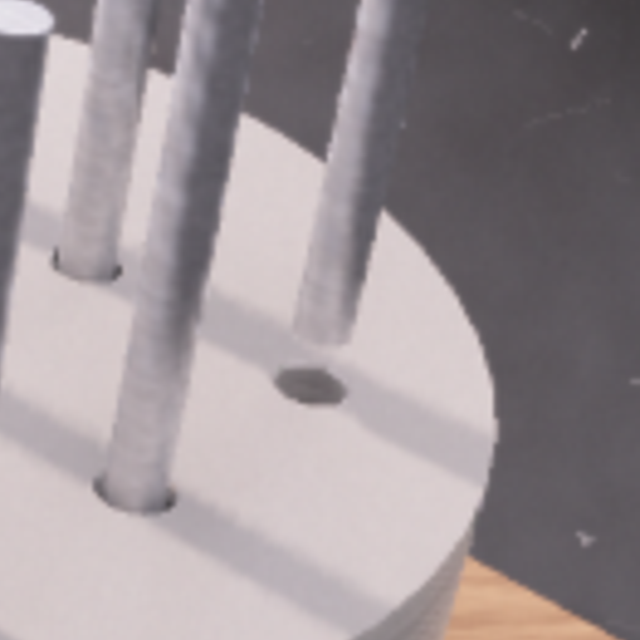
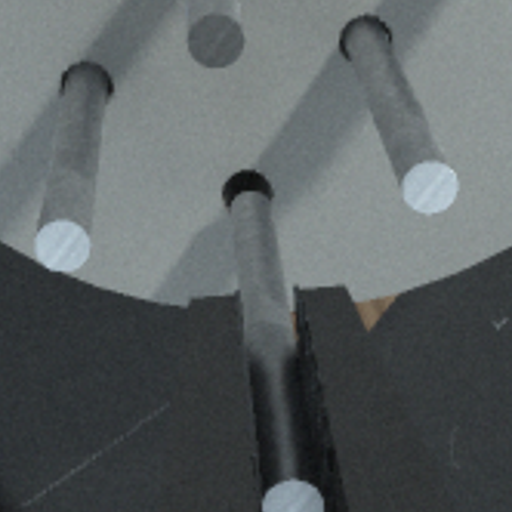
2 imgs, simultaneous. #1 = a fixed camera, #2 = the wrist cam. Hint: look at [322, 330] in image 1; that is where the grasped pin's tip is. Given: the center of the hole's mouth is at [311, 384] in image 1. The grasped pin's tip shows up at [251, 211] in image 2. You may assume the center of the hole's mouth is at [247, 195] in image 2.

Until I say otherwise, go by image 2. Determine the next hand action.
It's lined up and straight, so slide it straight in.
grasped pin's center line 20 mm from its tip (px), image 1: [365, 138]
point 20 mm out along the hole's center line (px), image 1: [352, 197]
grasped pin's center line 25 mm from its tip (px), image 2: [262, 292]
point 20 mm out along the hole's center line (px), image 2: [255, 255]
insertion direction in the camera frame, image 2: [-0.01, -0.23, 0.97]
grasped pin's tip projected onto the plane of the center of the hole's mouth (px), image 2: [248, 194]
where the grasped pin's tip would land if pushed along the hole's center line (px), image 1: [310, 383]
